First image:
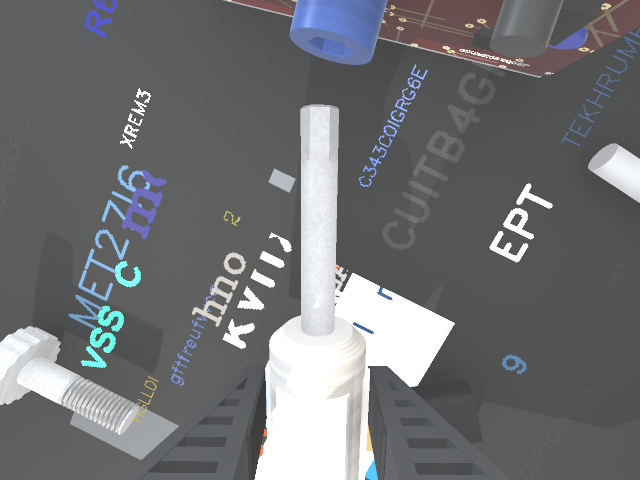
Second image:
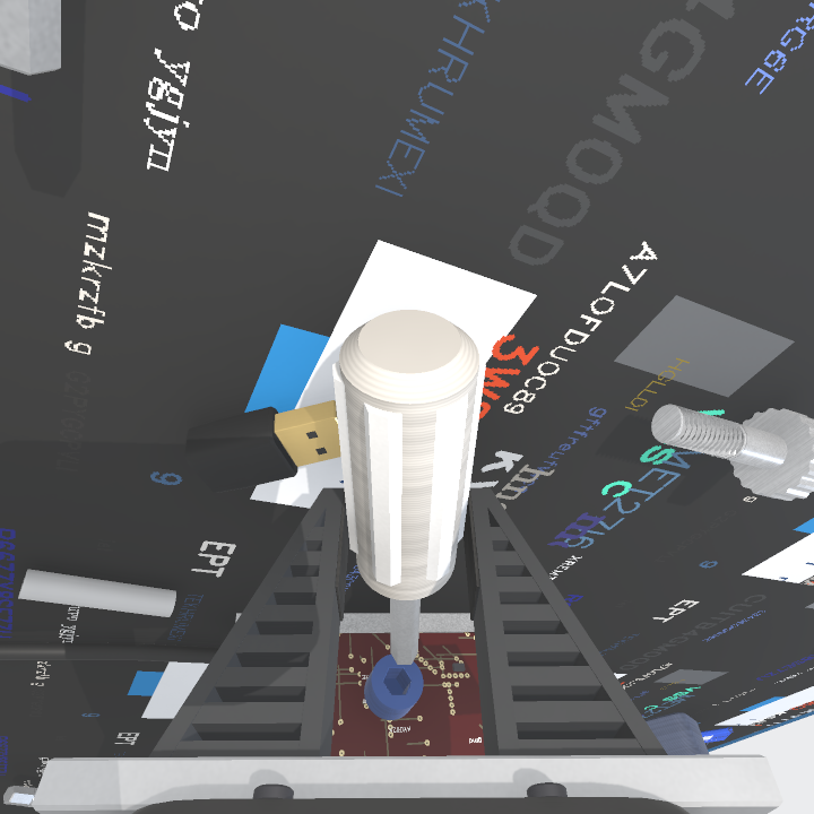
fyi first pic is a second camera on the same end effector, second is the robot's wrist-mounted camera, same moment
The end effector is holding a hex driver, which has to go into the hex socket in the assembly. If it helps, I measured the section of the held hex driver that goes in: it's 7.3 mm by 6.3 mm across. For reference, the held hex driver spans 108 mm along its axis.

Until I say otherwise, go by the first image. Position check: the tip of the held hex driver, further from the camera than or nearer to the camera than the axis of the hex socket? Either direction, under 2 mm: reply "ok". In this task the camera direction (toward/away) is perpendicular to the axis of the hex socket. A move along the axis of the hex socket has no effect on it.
further
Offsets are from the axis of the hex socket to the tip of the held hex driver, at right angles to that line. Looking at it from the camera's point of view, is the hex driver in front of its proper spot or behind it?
behind
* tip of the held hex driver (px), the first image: (319, 106)
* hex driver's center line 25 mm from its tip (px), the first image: (318, 234)
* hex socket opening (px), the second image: (397, 680)
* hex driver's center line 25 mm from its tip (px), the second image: (405, 609)
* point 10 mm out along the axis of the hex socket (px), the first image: (316, 106)
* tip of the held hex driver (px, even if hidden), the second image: (404, 653)
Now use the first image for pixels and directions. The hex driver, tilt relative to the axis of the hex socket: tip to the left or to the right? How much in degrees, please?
14.3 degrees left
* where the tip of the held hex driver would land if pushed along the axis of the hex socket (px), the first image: (332, 55)
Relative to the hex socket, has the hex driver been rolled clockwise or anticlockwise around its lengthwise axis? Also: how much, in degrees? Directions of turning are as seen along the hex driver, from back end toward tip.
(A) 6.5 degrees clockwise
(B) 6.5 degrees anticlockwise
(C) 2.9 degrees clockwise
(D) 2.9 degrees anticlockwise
A
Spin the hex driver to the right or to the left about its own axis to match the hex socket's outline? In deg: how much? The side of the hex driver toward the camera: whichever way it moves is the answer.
6.5 degrees left
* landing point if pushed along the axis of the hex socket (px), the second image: (396, 666)
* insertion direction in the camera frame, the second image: [-0.26, 0.66, 0.71]
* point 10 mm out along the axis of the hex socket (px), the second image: (406, 667)
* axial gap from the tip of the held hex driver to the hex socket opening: 9.3 mm
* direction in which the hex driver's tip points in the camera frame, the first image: [0.01, -0.97, -0.24]
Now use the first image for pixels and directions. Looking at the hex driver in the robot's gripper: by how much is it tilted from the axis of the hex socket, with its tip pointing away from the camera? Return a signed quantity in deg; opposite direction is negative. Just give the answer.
-2.2
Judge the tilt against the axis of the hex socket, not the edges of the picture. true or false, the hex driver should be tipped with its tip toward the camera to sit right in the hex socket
false
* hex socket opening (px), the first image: (330, 47)
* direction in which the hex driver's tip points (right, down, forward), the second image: [-0.01, 0.72, 0.70]
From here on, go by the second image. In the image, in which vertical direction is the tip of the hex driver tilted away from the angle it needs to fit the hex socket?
Down
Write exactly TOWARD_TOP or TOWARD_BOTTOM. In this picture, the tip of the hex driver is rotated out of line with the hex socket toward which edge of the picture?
TOWARD_BOTTOM
